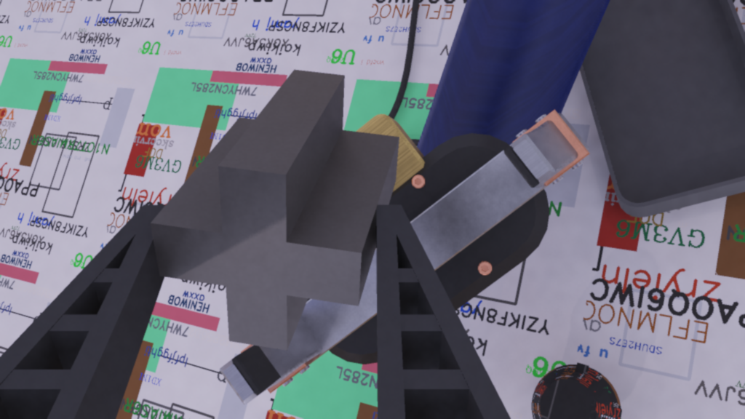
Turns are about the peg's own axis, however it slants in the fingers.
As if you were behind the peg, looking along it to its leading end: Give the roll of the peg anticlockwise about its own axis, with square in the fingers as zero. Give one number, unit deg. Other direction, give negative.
-3

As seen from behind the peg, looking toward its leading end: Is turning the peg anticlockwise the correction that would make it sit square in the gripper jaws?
yes

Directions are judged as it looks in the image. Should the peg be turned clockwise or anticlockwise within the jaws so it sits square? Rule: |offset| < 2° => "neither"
anticlockwise
